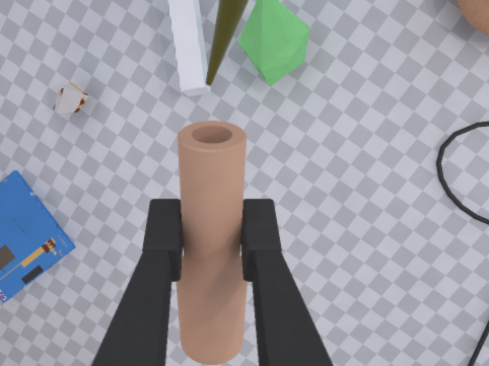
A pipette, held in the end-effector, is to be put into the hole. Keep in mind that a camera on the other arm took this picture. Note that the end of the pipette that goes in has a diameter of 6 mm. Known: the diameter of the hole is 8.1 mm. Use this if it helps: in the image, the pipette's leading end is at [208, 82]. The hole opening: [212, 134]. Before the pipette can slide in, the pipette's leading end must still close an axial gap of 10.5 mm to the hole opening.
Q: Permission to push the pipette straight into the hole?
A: Not yet. Tilt the pipette's tail end 11.7 degrees left and 31.8 degrees farther from the camera, pivoting on its tip. Shift the pipette 1 mm farther from the camera. Then slide it straight in.
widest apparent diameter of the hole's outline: 41 px
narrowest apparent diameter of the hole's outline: 18 px
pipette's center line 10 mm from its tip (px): [221, 40]
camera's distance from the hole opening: 8.6 cm
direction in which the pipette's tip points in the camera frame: [-0.20, 0.31, 0.93]
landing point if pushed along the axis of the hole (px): [208, 137]
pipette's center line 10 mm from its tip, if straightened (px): [208, 21]
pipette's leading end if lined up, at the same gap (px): [212, 80]
